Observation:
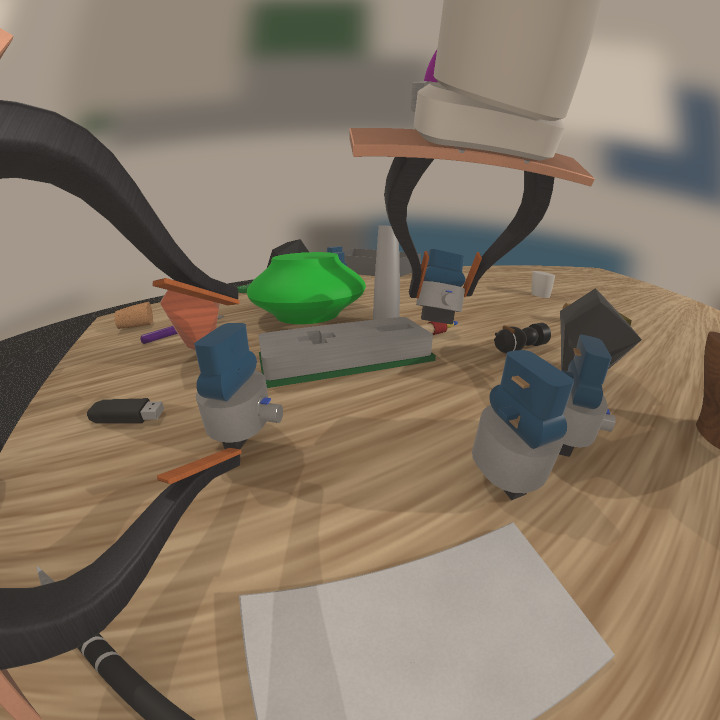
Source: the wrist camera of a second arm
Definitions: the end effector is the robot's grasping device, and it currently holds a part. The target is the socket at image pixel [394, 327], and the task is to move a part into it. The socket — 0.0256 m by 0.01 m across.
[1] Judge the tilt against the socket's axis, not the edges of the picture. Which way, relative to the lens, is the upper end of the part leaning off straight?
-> Away from the lens
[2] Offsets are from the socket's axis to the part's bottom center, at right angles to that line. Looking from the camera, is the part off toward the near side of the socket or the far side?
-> Far side
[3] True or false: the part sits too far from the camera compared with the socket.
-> True
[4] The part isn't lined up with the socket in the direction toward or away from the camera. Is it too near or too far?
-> Too far
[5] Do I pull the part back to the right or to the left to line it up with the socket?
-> left
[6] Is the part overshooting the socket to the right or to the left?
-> right
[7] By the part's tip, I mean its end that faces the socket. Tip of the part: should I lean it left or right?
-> Right.
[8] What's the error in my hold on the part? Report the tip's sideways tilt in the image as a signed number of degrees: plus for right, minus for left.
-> -5°
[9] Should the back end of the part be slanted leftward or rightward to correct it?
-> It should be slanted leftward.
